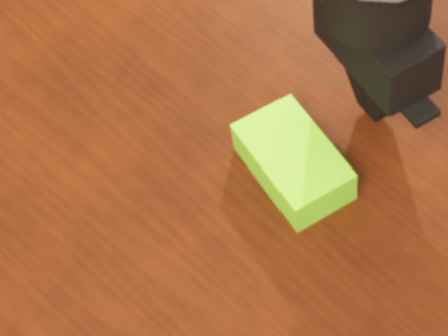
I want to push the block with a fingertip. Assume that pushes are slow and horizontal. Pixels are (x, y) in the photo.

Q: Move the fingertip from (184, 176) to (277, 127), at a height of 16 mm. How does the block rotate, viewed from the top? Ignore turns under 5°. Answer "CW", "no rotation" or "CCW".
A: CW
